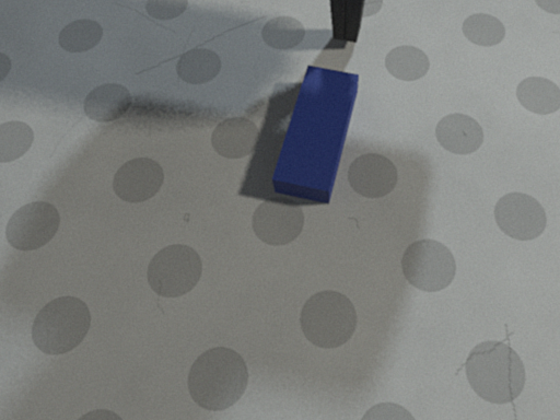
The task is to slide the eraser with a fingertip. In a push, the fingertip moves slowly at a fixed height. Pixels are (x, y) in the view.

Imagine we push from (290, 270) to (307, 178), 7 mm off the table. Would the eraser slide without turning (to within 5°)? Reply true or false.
true
